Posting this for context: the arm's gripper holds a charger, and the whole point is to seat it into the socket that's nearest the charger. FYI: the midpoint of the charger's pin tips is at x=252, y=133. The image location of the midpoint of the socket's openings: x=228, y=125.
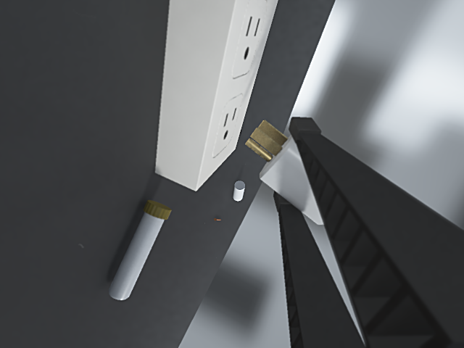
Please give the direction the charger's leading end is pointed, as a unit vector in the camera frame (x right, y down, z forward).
[-0.78, -0.62, 0.00]

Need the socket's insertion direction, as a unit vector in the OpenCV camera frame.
[-0.90, -0.39, 0.18]

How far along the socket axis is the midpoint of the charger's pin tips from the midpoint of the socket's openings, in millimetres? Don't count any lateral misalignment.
13 mm

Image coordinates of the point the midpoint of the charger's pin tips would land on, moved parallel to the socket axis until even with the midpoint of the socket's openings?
x=232, y=125

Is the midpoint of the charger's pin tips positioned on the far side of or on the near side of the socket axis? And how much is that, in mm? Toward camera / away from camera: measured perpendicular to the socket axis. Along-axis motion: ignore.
Far side, 8 mm

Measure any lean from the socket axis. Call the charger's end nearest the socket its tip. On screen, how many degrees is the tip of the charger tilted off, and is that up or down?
17°, up

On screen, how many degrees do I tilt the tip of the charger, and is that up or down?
17°, down

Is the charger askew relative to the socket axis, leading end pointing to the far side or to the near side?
Near side
